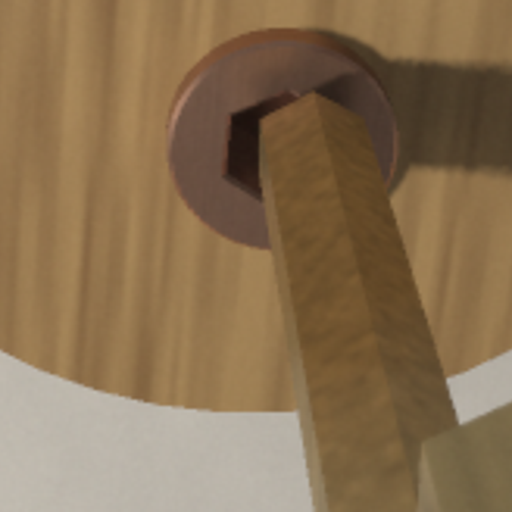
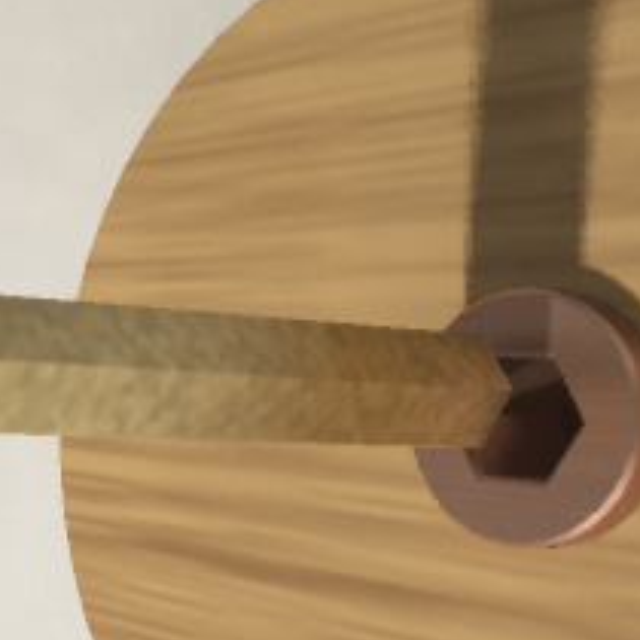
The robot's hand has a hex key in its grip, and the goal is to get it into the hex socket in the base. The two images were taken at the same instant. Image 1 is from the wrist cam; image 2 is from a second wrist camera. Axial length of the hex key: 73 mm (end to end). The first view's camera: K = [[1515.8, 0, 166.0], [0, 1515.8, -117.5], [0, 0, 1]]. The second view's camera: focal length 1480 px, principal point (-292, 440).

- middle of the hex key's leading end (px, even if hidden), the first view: (310, 142)
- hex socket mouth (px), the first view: (282, 150)
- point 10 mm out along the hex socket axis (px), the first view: (292, 208)
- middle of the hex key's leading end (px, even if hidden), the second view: (458, 392)
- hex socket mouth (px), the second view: (514, 418)
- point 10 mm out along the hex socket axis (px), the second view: (418, 417)
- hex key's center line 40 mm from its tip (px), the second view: (36, 368)
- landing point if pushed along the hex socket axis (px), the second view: (487, 393)
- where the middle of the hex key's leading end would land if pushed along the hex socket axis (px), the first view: (307, 125)

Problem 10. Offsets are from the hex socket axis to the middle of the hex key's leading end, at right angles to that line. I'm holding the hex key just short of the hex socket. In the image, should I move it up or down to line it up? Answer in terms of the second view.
down

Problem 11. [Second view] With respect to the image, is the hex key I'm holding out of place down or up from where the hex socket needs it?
up

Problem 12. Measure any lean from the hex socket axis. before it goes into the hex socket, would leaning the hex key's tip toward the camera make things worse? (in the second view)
no

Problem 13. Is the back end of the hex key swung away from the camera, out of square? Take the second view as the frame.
No

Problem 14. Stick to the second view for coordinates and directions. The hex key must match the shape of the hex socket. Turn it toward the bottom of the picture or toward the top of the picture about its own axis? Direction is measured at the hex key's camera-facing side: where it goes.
down

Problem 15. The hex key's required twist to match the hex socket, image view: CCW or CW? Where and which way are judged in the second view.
CW

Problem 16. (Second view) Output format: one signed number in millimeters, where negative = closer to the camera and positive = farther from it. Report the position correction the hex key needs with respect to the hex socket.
-2.4

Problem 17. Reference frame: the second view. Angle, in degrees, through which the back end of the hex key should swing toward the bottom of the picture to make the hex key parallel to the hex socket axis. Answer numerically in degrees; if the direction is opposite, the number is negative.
1

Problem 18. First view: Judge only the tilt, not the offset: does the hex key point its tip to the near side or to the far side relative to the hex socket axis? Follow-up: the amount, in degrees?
near side, 3°
